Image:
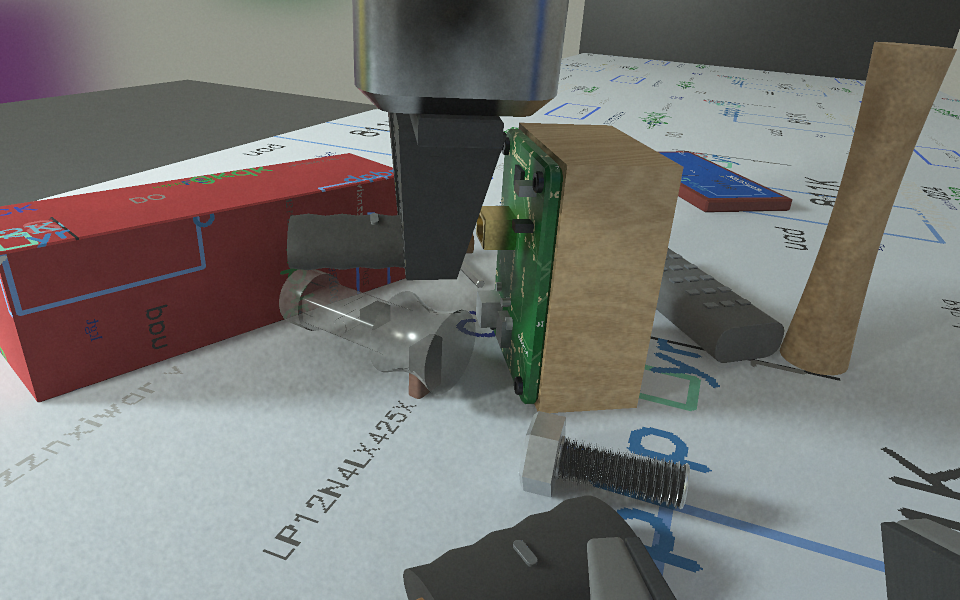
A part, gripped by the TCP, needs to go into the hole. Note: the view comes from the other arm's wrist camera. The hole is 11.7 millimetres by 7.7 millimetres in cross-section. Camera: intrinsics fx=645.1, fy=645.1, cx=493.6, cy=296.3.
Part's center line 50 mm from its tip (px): x=314, y=241
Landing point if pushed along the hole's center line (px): x=479, y=240
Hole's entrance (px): x=479, y=227
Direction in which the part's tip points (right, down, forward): [0.98, -0.02, 0.20]
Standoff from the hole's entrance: 2.5 mm
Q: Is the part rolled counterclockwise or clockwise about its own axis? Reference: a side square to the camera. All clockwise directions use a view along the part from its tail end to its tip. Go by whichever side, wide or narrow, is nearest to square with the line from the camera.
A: Clockwise
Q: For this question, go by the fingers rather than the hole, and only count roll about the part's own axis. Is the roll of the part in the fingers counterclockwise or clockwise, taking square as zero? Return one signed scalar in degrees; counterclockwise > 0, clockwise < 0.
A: 0
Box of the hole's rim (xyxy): [476, 213, 483, 241]
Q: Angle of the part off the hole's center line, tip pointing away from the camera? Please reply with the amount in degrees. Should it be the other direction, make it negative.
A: 0
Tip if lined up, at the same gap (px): x=472, y=227
